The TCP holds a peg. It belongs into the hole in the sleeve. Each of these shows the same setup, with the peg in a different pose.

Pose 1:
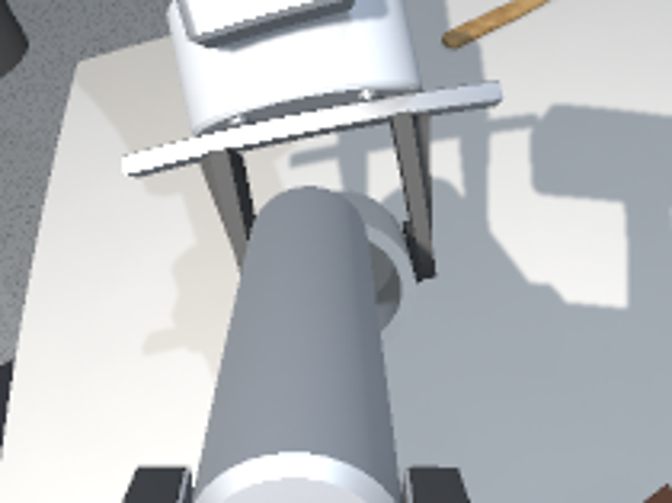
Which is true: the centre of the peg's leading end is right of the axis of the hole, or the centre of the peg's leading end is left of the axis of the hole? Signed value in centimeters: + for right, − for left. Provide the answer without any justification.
-0.78
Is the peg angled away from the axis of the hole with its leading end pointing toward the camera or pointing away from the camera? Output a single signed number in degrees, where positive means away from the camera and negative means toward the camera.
0.0
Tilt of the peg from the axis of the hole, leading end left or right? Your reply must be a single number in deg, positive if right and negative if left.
0.0

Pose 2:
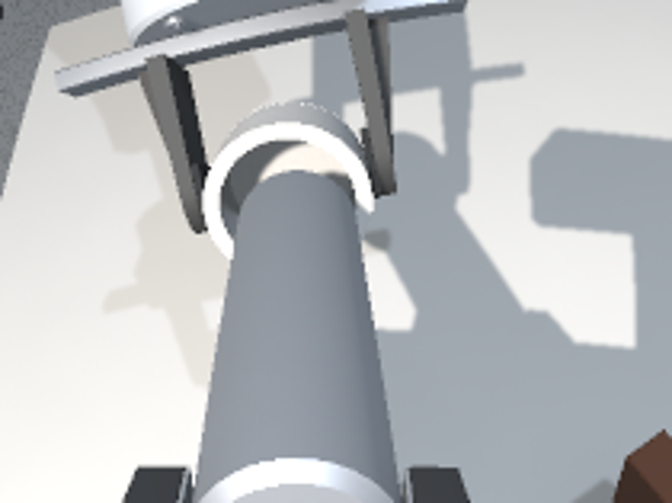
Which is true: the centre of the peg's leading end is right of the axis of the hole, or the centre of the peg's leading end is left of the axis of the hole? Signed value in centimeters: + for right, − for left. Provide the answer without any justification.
+0.28
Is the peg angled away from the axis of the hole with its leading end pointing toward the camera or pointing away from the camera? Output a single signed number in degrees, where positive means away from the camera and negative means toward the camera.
-2.2
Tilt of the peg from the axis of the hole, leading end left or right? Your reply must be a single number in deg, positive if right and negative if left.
-1.7

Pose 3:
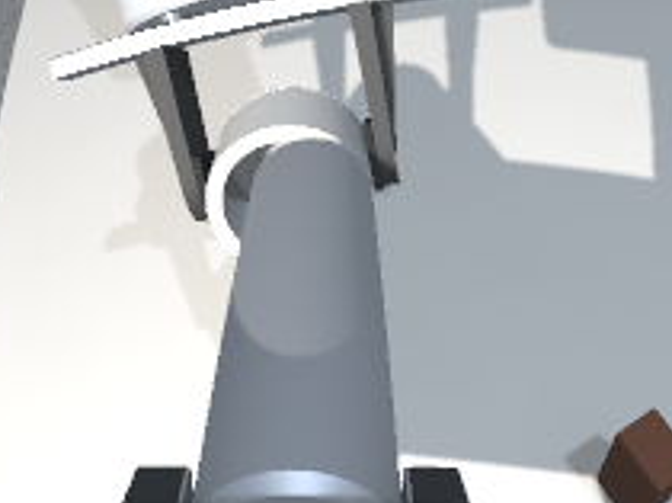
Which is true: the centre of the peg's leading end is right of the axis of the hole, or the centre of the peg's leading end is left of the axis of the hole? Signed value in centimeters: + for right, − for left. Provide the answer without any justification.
+0.51
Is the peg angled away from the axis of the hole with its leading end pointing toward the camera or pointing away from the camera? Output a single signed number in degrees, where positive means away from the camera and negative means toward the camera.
+2.4
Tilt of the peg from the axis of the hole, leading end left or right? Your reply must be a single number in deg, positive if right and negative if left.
+0.6

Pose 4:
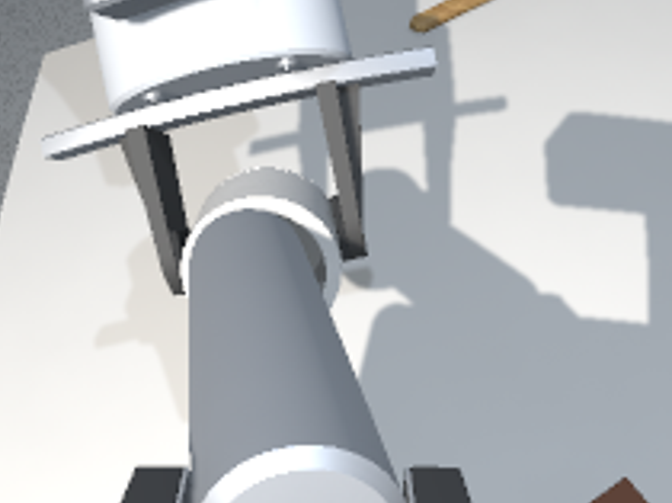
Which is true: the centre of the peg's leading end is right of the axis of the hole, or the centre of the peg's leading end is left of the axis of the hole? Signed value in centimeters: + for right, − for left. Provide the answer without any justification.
-0.40
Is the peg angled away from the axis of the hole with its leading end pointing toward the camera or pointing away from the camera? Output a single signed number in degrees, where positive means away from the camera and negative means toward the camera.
+4.7
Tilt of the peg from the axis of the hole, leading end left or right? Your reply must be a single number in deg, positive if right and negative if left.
-7.3

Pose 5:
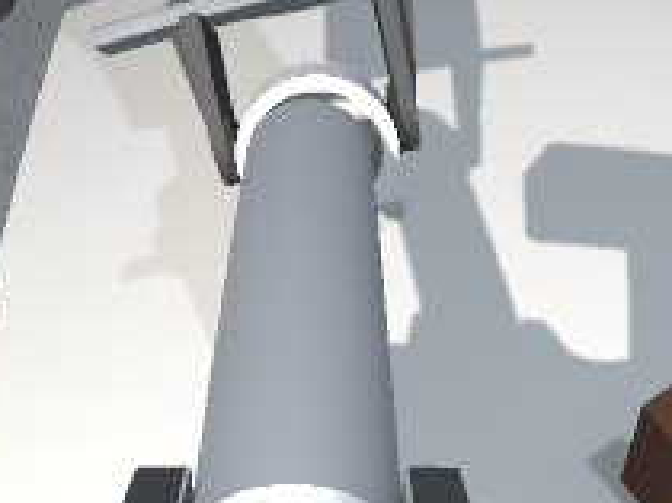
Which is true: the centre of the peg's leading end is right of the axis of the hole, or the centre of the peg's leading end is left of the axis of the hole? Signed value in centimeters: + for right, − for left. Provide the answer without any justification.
-0.17
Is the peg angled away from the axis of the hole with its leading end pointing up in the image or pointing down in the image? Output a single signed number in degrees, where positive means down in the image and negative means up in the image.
-12.7
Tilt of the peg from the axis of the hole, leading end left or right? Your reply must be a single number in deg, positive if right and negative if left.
+0.1
